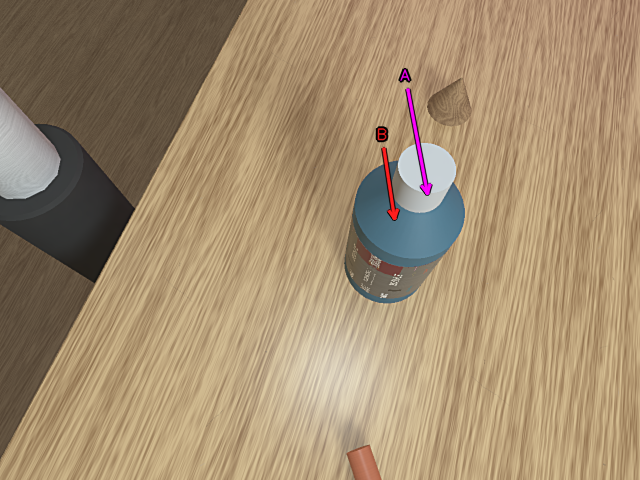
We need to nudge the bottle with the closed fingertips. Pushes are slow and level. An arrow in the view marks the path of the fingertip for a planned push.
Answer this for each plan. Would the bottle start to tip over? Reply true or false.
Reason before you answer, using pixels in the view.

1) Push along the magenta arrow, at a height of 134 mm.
Center of mass: [397, 234]
Path: [407, 89] to [427, 193]
The push is 134 mm up, and the edge of the base is 31 mm past the center of mass.
Tipping takes table friction over about 0.2, and most tables have more.
Answer: true
